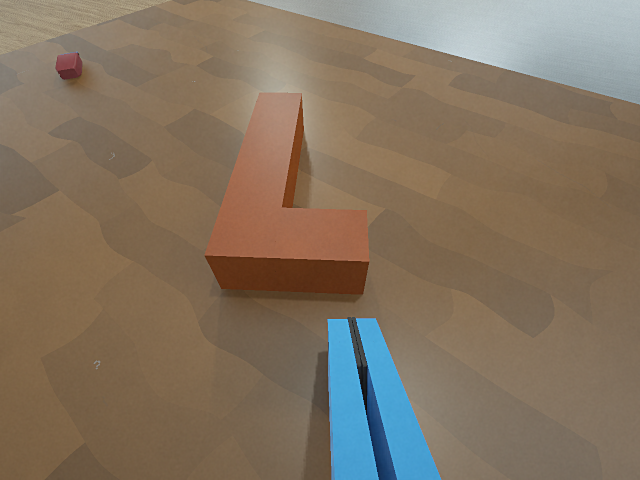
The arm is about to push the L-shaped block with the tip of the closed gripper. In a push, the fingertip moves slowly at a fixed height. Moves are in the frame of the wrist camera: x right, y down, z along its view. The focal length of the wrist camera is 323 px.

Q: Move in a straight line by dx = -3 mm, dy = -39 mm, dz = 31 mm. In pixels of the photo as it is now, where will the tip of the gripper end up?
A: (337, 238)

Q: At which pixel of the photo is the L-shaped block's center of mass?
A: (278, 189)

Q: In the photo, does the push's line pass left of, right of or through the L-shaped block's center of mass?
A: Right of it

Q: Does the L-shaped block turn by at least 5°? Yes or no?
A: Yes

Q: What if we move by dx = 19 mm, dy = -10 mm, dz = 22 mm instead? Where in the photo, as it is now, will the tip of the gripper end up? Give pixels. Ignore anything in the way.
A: (390, 305)

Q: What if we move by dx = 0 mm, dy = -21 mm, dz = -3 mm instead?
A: (352, 289)

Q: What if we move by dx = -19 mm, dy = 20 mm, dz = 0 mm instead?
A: (299, 401)
